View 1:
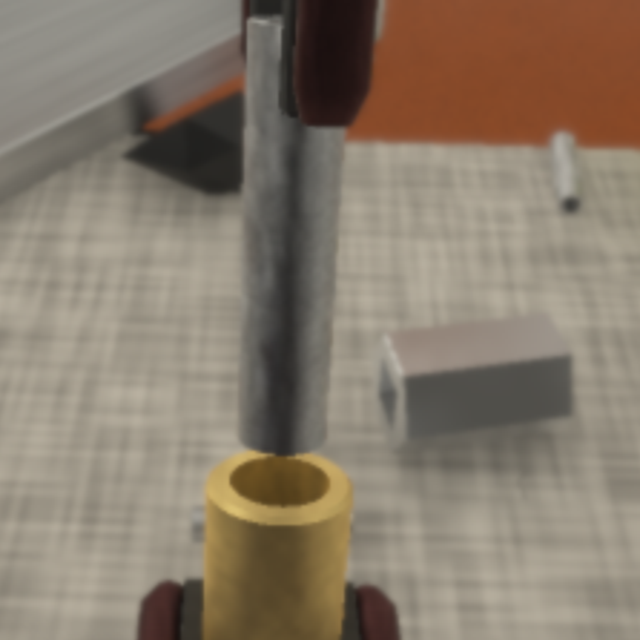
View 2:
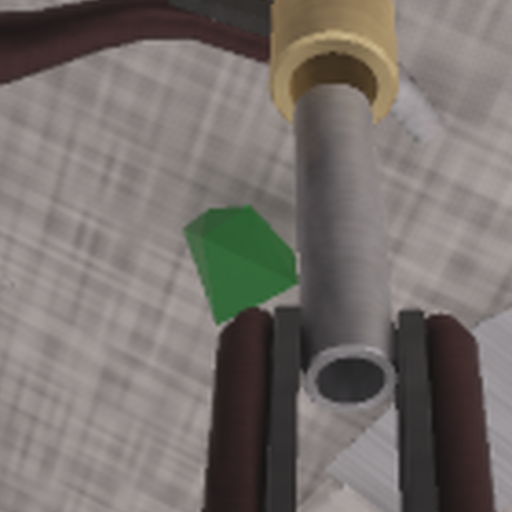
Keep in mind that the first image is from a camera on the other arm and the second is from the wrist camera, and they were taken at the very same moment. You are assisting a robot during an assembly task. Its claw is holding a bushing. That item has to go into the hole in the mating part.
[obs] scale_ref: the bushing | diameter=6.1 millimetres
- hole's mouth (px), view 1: (280, 480)
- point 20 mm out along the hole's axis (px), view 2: (333, 264)
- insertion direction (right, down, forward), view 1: [-0.05, 0.90, 0.44]
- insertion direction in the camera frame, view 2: [-0.02, -0.62, 0.78]
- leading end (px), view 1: (281, 436)
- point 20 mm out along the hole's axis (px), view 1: (295, 198)
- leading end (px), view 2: (332, 115)
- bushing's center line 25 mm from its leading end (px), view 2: (349, 358)
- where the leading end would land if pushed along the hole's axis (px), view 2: (332, 87)
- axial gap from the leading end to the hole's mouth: 4 mm

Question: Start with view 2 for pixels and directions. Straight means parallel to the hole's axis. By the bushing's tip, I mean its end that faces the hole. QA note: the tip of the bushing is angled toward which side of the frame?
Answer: Left
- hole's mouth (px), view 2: (333, 88)
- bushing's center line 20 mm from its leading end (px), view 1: (294, 138)
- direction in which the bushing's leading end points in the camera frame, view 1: [-0.04, 0.92, 0.40]
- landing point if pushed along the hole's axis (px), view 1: (279, 481)
